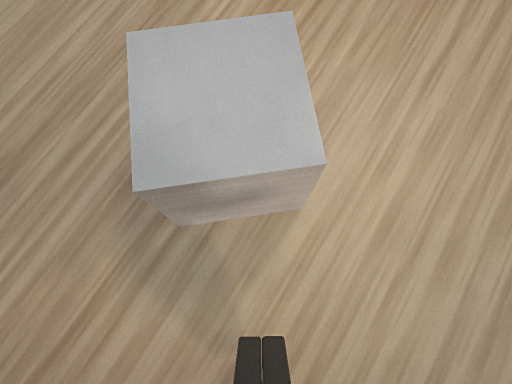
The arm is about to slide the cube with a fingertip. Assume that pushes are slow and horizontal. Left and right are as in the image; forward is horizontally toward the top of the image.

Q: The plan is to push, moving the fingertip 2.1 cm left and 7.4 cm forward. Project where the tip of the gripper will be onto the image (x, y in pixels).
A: (205, 157)

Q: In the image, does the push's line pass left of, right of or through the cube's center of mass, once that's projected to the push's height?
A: Left of it

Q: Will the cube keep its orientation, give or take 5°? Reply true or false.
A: false

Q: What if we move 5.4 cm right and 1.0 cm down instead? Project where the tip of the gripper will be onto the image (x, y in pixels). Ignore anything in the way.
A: (416, 364)
